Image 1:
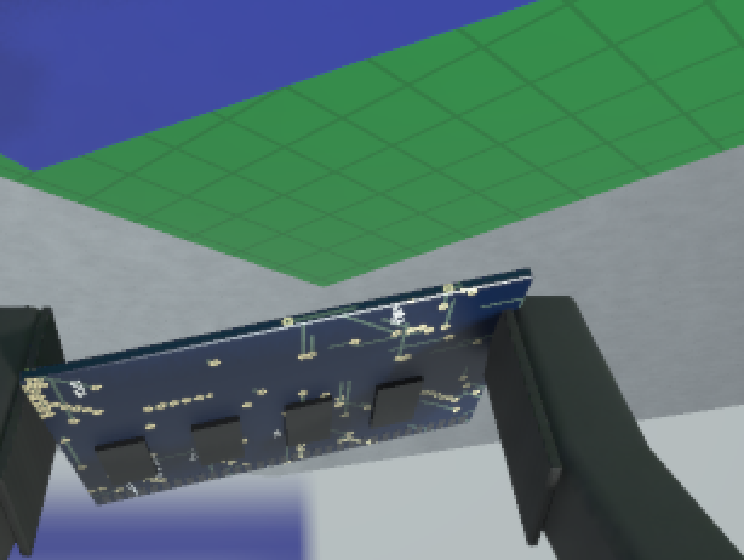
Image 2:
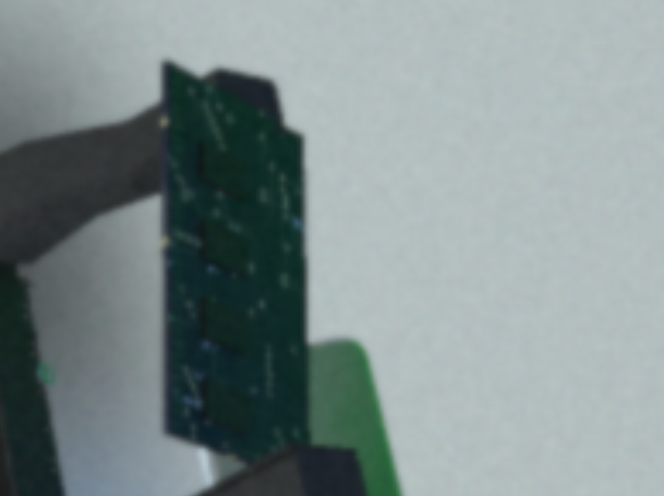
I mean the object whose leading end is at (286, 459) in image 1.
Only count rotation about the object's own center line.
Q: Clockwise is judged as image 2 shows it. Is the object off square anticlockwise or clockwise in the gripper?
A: Clockwise

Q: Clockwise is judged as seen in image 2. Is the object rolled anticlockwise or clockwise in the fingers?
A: Clockwise

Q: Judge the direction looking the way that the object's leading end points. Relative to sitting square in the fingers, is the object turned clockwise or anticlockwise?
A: Anticlockwise

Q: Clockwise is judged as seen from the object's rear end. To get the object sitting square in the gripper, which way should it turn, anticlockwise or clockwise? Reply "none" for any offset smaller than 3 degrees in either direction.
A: Clockwise
